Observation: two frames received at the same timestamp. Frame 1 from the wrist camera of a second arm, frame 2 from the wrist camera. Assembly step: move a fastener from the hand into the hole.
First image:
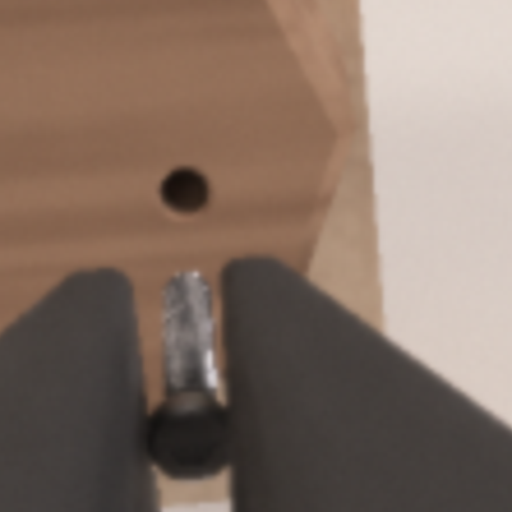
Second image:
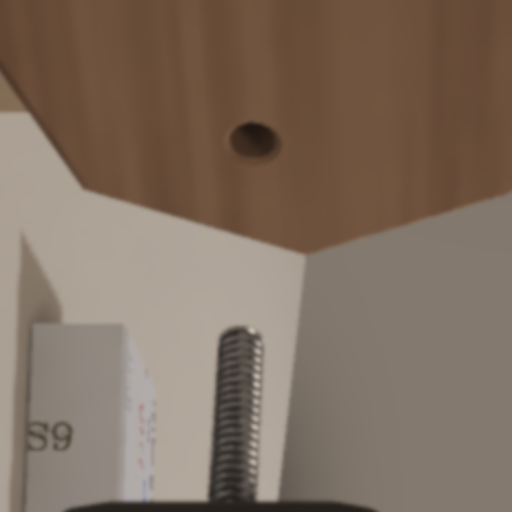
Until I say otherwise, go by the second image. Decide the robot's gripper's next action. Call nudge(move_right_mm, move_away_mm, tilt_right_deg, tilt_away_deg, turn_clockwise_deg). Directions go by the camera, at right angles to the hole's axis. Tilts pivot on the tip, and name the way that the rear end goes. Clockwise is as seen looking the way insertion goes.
nudge(-0.1, -0.1, 0, 0, 0)
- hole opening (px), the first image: [184, 193]
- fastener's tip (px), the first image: [187, 294]
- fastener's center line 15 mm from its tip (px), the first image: [189, 389]
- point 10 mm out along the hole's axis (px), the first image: [185, 246]
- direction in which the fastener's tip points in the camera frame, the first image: [-0.16, -0.45, 0.88]
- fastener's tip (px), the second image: [241, 340]
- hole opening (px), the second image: [252, 143]
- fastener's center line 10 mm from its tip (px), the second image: [234, 462]
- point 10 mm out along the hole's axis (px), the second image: [246, 245]
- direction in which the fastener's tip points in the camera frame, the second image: [-0.01, -0.75, 0.66]
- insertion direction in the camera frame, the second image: [0.00, -0.75, 0.66]
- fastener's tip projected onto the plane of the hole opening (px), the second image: [253, 144]
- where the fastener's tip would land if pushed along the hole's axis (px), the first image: [185, 192]
